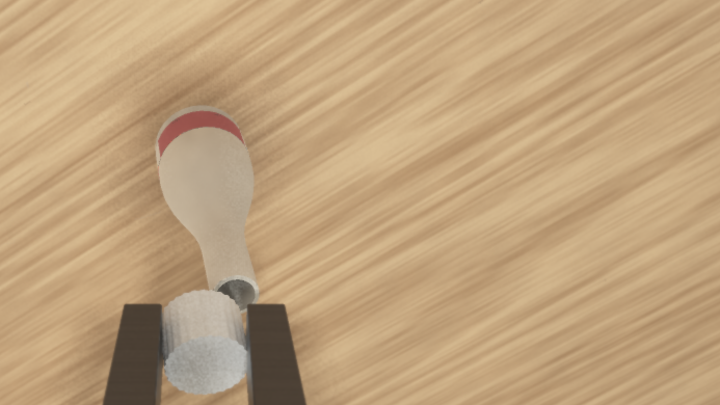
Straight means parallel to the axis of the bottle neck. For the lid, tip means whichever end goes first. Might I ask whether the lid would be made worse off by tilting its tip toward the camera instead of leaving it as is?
Yes

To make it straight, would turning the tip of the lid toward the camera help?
No

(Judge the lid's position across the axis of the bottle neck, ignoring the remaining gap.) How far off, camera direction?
3 mm too close to the camera.

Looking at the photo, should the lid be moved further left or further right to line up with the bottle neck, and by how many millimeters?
Further right, 8 mm

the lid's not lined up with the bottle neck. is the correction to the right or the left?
to the right
